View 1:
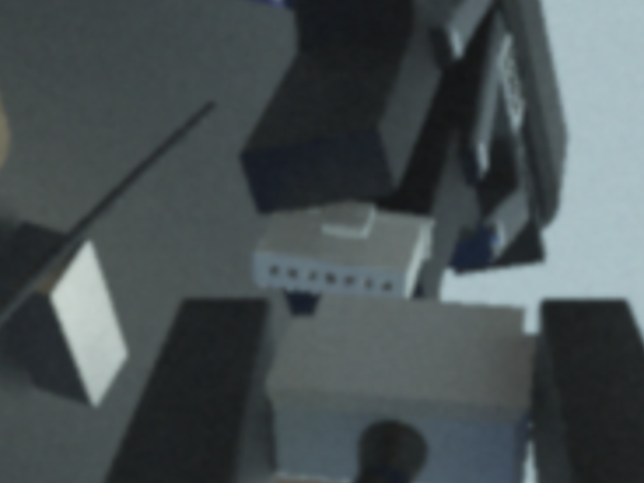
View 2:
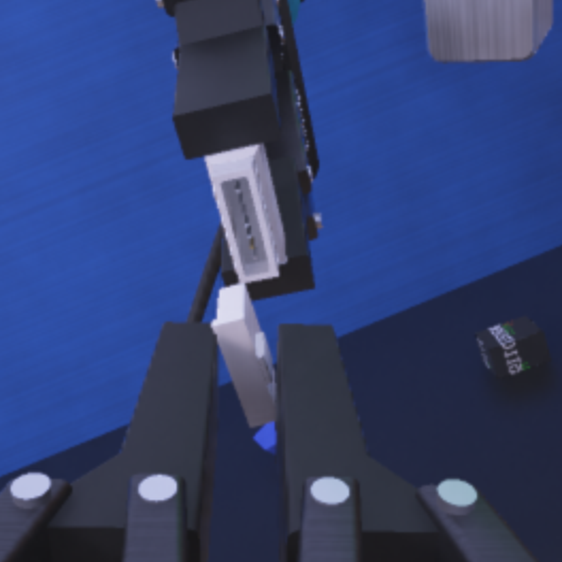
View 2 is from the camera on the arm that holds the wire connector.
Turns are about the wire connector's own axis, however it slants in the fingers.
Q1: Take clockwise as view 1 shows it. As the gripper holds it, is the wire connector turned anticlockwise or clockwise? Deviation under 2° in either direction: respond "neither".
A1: clockwise
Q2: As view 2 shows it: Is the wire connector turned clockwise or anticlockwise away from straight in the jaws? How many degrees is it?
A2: 18° anticlockwise
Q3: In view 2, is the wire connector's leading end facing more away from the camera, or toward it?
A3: away
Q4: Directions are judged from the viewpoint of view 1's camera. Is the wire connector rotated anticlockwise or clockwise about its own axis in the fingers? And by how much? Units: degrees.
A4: 18° clockwise
